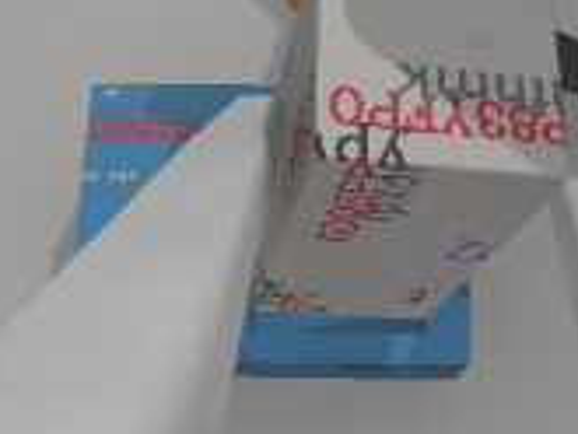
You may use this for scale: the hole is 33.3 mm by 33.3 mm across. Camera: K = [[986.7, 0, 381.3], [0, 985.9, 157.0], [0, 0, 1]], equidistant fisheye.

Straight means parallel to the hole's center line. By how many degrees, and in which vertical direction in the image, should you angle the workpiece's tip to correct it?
4° up
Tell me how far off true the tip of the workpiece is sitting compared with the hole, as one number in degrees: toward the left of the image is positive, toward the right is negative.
10°
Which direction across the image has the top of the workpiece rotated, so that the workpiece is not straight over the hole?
Right
